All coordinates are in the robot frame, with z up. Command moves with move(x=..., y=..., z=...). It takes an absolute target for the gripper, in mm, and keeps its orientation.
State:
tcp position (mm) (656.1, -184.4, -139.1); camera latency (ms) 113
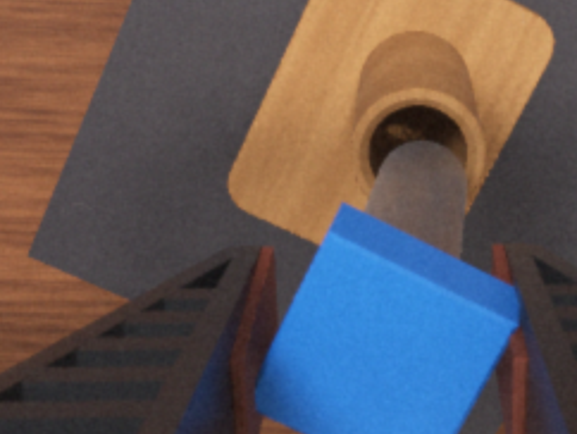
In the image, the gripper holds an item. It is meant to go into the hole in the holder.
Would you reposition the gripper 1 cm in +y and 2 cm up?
move(x=656.1, y=-174.4, z=-119.1)
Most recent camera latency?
113 ms
